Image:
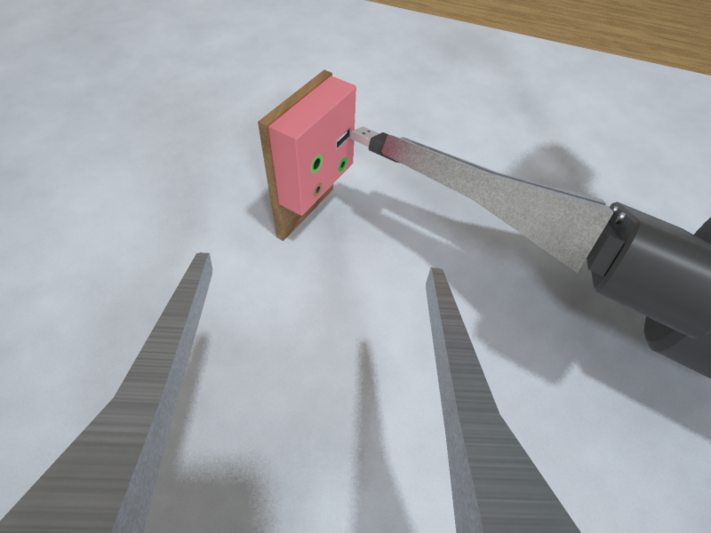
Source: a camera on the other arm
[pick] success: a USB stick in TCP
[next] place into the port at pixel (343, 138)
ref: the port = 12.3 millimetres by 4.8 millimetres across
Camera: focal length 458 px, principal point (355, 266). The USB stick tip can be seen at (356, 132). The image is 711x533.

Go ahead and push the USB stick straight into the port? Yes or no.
No. Roll the USB stick 19° anticlockwise, as seen from its rear end. Shift the USB stick 0.55 cm toward the bottom of the picture and 0.66 cm nearer to the camera. Then push it straight in.
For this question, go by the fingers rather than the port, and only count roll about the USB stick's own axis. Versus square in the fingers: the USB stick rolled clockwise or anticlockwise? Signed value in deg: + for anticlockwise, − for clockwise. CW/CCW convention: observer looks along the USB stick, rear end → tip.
17
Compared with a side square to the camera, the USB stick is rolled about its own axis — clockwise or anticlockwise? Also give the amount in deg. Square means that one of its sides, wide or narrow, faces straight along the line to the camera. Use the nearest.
Anticlockwise, 23°
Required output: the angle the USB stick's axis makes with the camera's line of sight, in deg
65°
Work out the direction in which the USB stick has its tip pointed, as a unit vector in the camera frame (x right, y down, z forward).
[-0.84, -0.46, 0.30]
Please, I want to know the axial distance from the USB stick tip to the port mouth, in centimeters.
0.26 cm
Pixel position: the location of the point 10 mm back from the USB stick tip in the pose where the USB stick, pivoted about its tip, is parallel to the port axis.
(372, 139)
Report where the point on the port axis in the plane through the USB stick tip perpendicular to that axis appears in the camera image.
(347, 140)
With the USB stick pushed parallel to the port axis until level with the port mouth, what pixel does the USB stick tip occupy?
(352, 130)
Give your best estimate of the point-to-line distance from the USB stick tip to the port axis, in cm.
0.86 cm
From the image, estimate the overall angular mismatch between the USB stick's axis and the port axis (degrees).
1°
